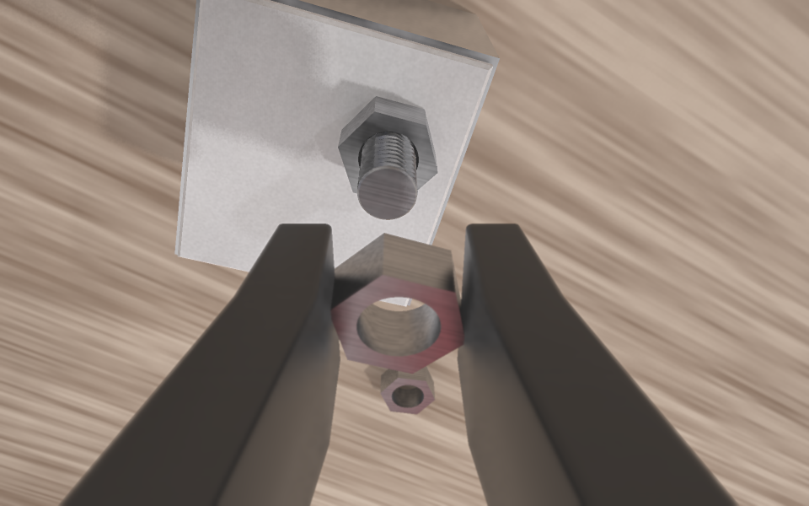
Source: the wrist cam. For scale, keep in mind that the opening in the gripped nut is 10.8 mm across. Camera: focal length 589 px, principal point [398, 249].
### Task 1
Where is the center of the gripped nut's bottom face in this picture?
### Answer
[398, 283]
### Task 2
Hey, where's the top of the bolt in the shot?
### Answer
[387, 194]
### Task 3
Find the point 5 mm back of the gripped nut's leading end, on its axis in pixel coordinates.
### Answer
[398, 308]
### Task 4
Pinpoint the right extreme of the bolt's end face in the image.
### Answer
[417, 195]
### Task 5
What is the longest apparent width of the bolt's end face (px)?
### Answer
60 px
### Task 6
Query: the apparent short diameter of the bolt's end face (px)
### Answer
53 px
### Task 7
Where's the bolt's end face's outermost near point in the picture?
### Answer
[387, 167]
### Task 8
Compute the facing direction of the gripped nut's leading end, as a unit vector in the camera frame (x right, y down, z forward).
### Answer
[0.00, -0.63, 0.78]
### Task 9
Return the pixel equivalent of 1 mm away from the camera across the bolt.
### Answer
5.6
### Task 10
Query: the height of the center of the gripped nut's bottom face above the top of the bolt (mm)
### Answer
17 mm
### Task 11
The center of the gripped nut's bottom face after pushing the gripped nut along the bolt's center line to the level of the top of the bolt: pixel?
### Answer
[398, 220]
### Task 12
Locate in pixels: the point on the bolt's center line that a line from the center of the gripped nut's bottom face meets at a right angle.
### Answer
[385, 254]
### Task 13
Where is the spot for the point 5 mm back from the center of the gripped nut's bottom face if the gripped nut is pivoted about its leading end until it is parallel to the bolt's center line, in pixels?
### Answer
[398, 305]
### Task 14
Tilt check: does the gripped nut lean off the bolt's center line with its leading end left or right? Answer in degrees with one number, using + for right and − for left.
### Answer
0
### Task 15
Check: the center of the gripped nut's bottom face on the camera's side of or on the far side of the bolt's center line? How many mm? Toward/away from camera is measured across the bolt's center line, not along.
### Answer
far side, 5 mm
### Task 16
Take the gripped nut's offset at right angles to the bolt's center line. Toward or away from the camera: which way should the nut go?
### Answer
Toward the camera
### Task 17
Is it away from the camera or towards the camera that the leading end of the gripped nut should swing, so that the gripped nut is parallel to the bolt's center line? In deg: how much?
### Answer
away, 6°
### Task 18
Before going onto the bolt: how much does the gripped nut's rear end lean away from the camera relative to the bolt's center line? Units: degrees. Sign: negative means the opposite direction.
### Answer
+6
